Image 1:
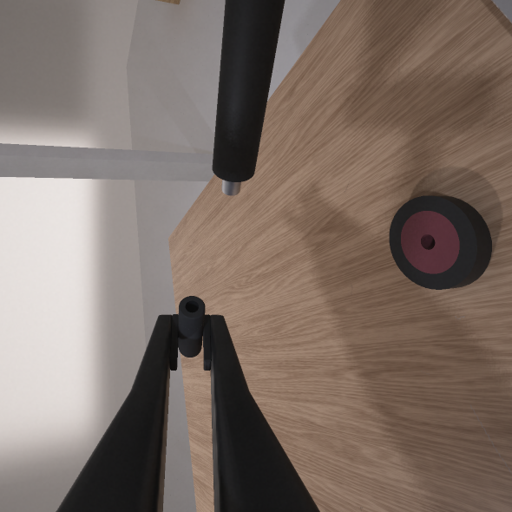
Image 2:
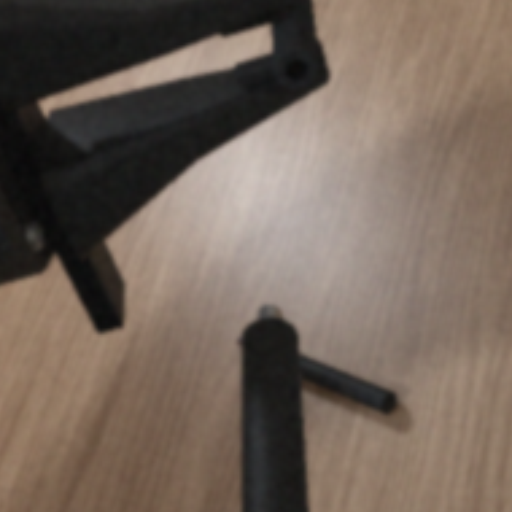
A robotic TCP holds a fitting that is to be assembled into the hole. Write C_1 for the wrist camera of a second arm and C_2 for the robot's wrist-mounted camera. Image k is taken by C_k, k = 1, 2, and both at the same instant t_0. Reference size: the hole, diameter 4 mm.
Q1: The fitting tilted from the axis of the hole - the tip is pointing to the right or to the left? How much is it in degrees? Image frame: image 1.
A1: 0.0 degrees

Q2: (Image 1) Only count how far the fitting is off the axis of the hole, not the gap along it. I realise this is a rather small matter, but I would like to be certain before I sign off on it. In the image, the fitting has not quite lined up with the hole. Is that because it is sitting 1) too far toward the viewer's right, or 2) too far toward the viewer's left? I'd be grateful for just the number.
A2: 1

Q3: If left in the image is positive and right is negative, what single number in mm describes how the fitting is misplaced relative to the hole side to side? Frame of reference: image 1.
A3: -7 mm

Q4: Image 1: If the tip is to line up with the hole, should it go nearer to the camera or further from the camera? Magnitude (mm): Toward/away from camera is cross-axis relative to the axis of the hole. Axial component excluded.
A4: 7 mm further

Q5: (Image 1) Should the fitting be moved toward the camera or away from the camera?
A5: away from the camera
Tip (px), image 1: [230, 190]
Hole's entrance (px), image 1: [192, 306]
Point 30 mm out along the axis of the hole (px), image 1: [195, 236]
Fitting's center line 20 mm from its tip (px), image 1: [243, 87]
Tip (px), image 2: [269, 313]
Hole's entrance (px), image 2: [296, 69]
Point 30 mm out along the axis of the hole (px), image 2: [305, 174]
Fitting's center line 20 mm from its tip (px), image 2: [272, 426]
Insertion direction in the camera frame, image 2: [-0.04, -0.61, 0.79]
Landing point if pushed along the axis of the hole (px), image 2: [262, 110]
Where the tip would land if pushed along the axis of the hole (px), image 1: [212, 330]

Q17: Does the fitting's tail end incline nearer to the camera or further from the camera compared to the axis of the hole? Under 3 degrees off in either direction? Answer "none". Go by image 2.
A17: none
